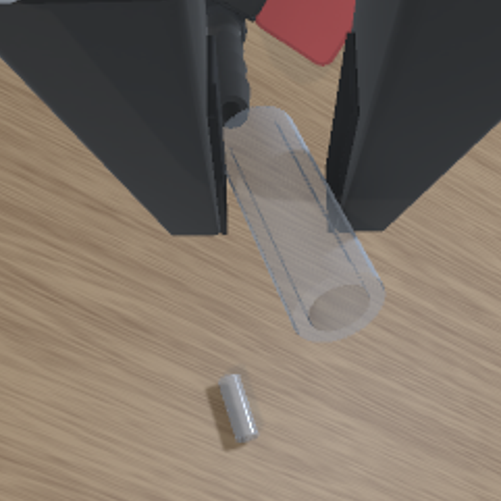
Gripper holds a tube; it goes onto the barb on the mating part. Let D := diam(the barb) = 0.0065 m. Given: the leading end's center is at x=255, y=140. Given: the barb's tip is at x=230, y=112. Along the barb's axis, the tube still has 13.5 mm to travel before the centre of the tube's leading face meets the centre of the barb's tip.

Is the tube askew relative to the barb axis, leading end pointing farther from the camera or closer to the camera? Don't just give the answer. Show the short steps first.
Leading end at x=255, y=140
30 mm back along its center line: x=338, y=307
If it were straight, that would be at x=281, y=296
The difference has a component of 25.1 px farther from the camera
At about 7.18 px/mm, that's 25.1 / 7.18 = 3.5 mm
Its tail end leans asin(3.5 / 30) = 7° that way, so its leading end points closer to the camera
Final answer: Closer
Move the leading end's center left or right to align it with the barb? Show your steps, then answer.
Leading end at x=255, y=140, barb at x=230, y=112
Gap along the axis ≈ 13.5 mm
Pushed straight on, it lands at x=247, y=88
Its miss has a component of 19.6 px right
Scale that way ≈ 7.2 px/mm
Offset = 19.6 / 7.2 = 2.7 mm
Final answer: Left
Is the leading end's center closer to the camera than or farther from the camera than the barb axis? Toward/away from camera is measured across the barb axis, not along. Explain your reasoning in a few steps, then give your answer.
Leading end at x=255, y=140, barb at x=230, y=112
Gap along the axis ≈ 13.5 mm
Pushed straight on, it lands at x=247, y=88
Its miss has a component of 20.6 px closer to the camera
Scale that way ≈ 6.65 px/mm
Offset = 20.6 / 6.65 = 3.1 mm
Final answer: Closer
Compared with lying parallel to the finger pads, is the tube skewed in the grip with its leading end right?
No
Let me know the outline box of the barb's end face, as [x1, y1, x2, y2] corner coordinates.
[212, 95, 248, 128]
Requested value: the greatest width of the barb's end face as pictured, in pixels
36
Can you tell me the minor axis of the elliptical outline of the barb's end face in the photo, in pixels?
33
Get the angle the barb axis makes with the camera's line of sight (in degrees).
29
